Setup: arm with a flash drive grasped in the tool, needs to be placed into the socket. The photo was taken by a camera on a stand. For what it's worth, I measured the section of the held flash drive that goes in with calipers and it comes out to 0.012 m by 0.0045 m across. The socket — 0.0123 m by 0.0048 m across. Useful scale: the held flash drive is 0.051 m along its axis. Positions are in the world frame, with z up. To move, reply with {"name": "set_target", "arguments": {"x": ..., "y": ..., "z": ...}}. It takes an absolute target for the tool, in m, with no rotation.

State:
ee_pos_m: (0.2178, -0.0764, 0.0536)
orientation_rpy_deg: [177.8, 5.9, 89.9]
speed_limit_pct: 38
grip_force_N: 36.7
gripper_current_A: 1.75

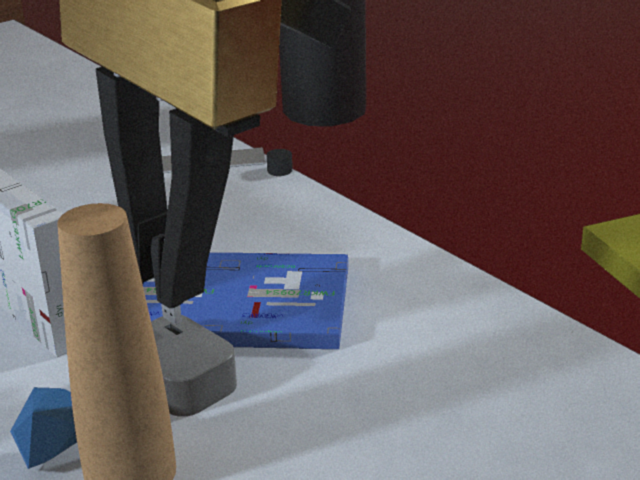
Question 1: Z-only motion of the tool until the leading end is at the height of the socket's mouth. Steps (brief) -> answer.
Now at (0.2178, -0.0764, 0.0536)
Move by (0.0000, 0.0000, -0.0065)
x: 0.2178 + 0.0000 = 0.2178
y: -0.0764 + 0.0000 = -0.0764
z: 0.0536 - 0.0065 = 0.0471
So: {"name": "set_target", "arguments": {"x": 0.2178, "y": -0.0764, "z": 0.0471}}
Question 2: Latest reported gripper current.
1.75 A
